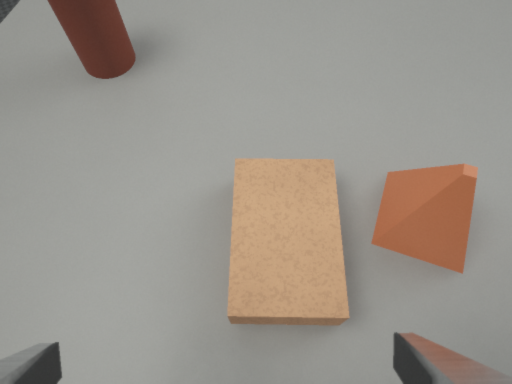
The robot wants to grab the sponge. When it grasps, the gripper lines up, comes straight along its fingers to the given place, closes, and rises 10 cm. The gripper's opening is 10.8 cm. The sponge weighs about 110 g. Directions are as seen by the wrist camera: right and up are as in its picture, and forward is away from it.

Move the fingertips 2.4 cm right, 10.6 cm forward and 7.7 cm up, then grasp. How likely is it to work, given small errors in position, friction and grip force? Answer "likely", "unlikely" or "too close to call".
too close to call
